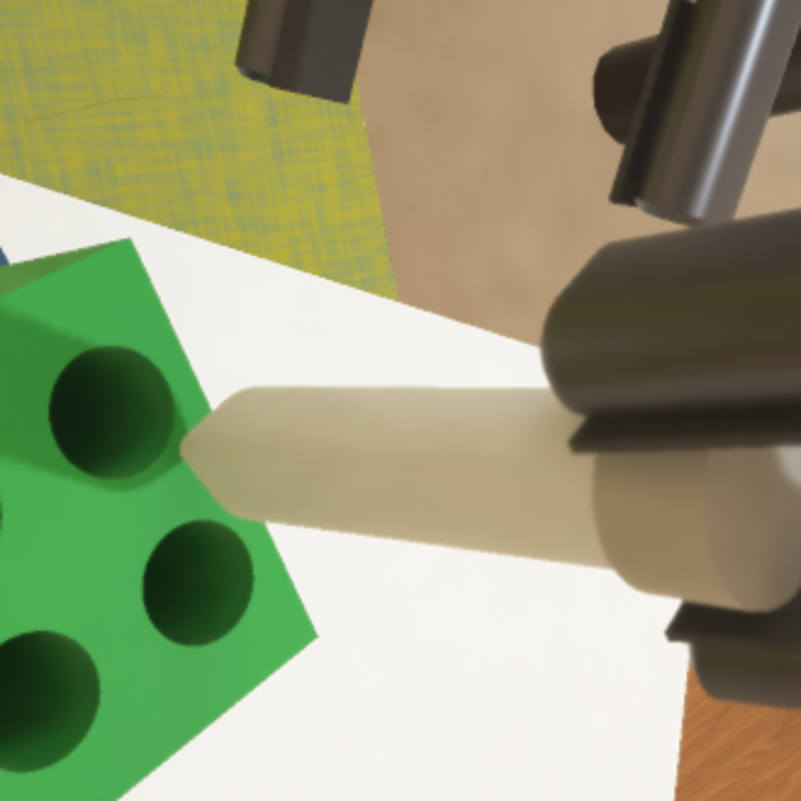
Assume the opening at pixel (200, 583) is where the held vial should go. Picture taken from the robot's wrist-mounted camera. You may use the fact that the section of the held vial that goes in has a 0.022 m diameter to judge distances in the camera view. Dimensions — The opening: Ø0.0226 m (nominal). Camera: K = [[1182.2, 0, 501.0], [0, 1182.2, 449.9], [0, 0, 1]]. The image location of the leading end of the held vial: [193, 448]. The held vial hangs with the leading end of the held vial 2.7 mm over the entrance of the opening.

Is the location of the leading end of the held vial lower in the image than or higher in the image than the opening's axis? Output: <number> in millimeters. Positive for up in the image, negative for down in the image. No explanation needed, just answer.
23
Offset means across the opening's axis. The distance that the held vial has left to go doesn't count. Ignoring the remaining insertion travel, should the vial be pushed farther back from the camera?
Yes.
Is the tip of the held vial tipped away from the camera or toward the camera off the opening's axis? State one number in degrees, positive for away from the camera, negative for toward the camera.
-1
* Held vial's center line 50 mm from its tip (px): [381, 461]
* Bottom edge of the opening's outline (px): [192, 646]
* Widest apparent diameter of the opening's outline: 128 px
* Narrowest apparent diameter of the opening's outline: 109 px
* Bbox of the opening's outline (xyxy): [142, 520, 253, 646]
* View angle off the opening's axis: 32°
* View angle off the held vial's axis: 32°
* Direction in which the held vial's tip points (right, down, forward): [-0.73, -0.04, 0.69]
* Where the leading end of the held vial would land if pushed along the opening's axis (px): [185, 448]
